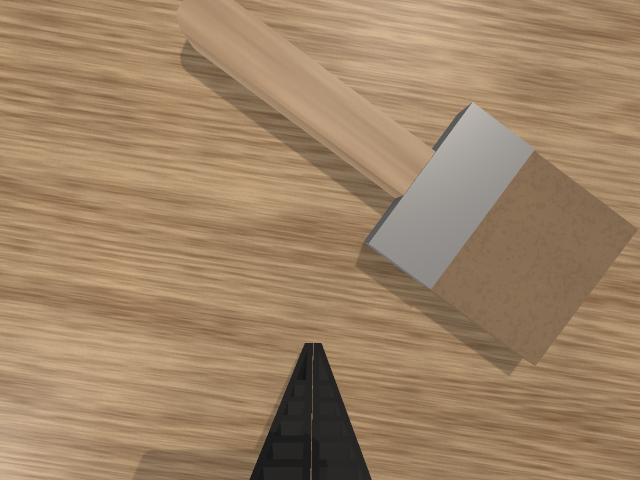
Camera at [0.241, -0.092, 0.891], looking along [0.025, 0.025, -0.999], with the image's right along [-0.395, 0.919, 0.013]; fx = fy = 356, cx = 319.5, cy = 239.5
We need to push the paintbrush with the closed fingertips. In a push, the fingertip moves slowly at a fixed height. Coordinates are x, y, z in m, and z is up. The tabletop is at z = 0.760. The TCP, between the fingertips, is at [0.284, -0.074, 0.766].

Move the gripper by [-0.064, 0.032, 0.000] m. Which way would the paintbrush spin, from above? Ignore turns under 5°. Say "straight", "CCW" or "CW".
CCW
